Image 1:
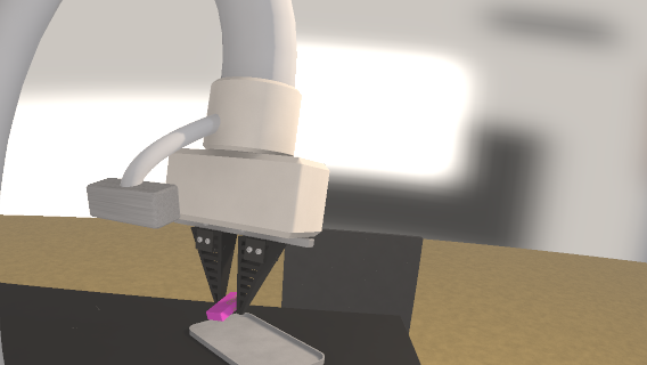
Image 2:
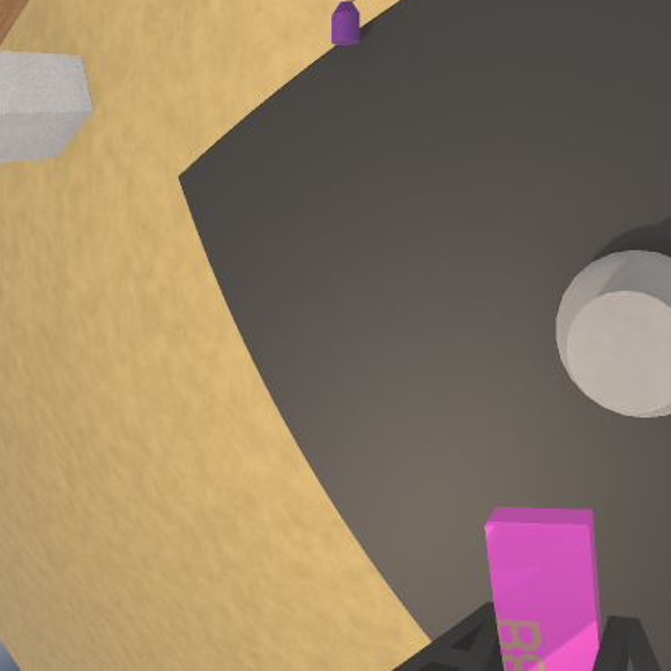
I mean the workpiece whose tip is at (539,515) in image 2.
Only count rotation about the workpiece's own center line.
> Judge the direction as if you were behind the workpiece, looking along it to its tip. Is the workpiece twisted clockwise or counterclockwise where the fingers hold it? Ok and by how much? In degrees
Clockwise, 10°

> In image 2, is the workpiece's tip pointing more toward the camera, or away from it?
Toward

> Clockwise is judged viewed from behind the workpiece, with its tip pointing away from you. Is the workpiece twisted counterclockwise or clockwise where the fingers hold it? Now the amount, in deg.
Clockwise, 10°
